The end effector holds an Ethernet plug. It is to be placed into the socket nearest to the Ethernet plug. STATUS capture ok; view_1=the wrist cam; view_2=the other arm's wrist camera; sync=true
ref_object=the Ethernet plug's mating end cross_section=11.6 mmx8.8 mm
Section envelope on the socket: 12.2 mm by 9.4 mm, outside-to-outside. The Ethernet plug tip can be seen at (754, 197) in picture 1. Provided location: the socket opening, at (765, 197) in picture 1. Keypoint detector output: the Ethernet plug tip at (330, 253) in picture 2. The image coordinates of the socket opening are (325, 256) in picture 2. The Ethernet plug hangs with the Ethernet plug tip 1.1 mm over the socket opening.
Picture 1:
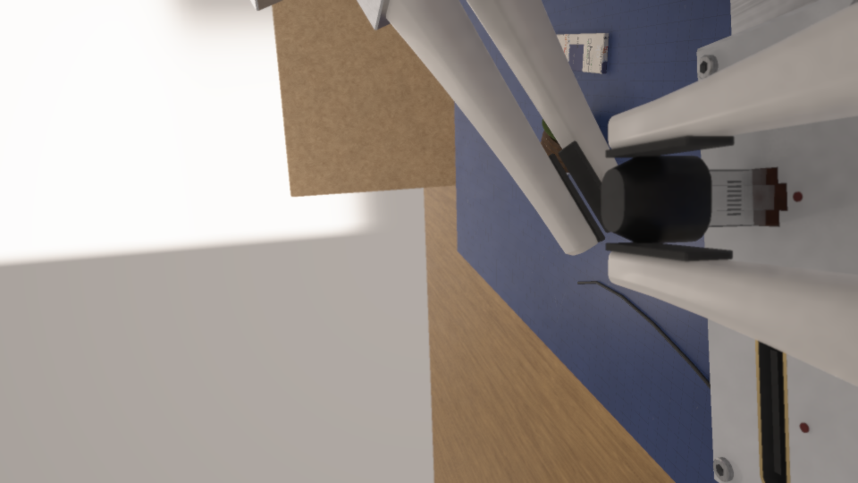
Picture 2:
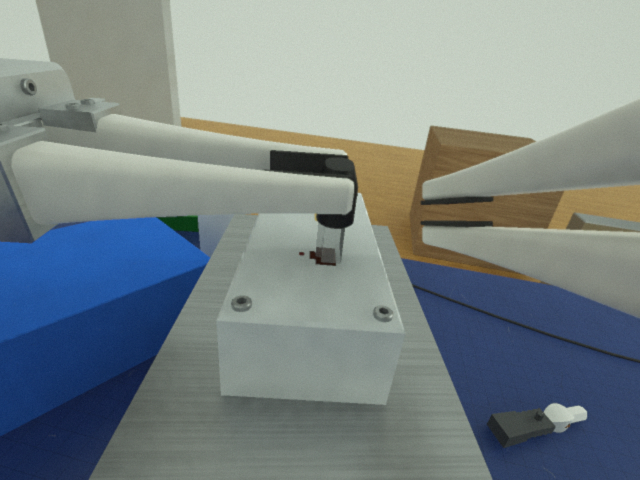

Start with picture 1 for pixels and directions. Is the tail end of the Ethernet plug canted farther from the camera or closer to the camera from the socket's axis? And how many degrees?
closer, 2°
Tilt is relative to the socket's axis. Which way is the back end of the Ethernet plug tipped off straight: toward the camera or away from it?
The back end is tipped toward the camera.
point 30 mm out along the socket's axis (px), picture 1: (635, 208)
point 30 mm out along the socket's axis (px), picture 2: (335, 175)
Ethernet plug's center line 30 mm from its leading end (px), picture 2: (338, 174)
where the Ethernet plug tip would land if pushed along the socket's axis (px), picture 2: (330, 256)
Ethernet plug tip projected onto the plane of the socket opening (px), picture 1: (759, 197)
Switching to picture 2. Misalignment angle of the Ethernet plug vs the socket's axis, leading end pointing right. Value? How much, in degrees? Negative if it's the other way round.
+1
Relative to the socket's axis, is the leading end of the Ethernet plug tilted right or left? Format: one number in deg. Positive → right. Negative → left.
+1
